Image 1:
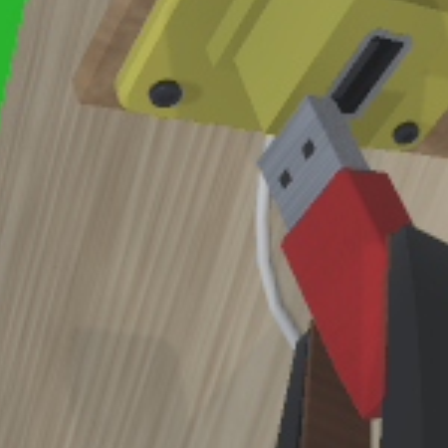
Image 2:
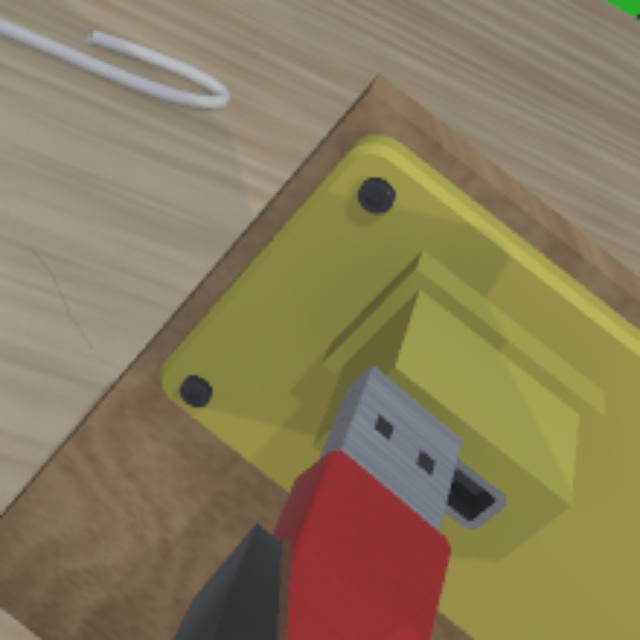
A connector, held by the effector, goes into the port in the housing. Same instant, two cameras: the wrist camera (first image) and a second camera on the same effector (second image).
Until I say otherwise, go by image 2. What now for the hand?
Tilt the connector's back end 3 degrees closer to the camera, pivoting on its leading end. Roll it 2 degrees counterclockwise, as seen from its back end. Shift the connector 5 mm right and 9 mm farther from the camera. Then push it straight in.
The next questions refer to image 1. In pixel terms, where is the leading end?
[294, 130]
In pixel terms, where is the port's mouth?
[363, 76]
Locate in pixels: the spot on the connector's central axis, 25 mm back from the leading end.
[375, 298]
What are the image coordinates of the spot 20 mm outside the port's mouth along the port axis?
[424, 203]
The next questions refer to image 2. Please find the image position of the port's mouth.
[438, 475]
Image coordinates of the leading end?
[405, 411]
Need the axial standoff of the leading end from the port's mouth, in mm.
2 mm
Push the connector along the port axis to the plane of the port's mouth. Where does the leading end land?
[410, 396]
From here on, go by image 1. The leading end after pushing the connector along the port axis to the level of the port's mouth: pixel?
[288, 117]
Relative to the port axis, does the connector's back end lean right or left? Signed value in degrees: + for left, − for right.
-2
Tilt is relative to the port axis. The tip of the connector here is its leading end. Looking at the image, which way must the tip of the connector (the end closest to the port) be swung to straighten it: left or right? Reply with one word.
right
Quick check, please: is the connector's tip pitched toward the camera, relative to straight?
Yes
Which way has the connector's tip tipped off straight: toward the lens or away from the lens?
Toward the lens, by 2°.
